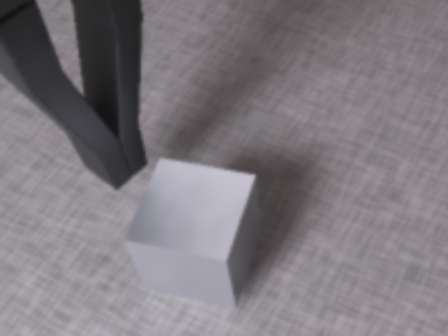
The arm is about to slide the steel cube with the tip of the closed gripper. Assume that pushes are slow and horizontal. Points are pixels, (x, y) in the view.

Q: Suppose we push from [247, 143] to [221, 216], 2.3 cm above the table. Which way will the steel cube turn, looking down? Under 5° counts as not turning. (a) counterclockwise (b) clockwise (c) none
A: b
